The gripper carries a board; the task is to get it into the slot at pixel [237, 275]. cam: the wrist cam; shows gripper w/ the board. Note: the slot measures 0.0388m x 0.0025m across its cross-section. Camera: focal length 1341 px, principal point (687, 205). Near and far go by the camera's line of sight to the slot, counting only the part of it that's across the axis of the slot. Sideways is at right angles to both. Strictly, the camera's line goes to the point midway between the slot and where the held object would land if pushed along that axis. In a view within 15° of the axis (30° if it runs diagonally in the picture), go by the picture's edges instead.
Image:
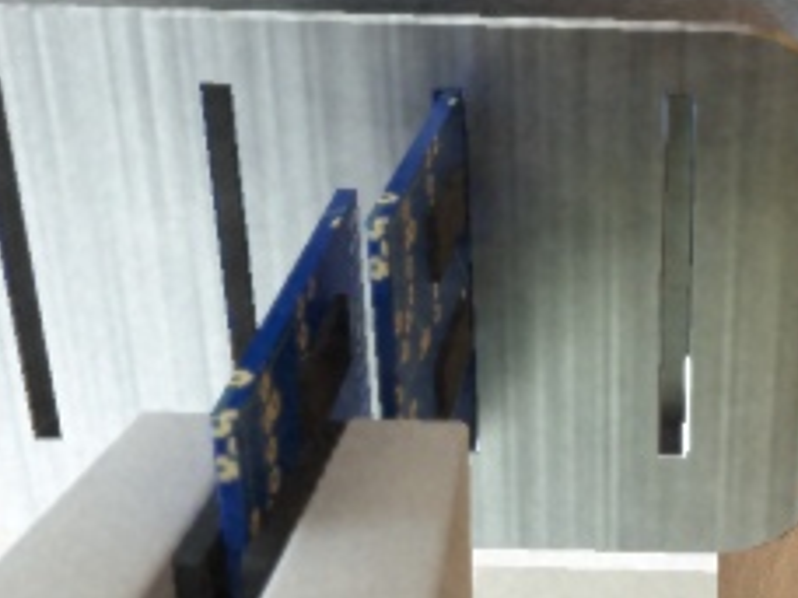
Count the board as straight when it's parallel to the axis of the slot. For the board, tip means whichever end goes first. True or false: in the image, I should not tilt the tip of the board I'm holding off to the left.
True
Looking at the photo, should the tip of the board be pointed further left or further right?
It should be pointed further right.
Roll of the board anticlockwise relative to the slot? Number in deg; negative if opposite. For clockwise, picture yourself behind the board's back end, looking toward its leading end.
-0.7
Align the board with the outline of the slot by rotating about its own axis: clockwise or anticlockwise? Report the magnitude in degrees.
anticlockwise, 0.7°
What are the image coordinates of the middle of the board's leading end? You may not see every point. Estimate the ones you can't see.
(361, 379)
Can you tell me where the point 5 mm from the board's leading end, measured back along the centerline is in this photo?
(349, 409)
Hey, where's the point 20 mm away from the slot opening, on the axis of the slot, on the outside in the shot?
(161, 376)
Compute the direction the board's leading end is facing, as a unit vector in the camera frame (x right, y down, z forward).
[-0.02, -0.40, 0.92]
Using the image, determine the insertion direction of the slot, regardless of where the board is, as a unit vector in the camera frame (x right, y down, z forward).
[0.01, -0.38, 0.93]
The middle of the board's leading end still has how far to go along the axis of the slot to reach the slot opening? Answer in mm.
13 mm
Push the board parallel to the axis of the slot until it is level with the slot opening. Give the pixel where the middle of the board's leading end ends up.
(390, 316)
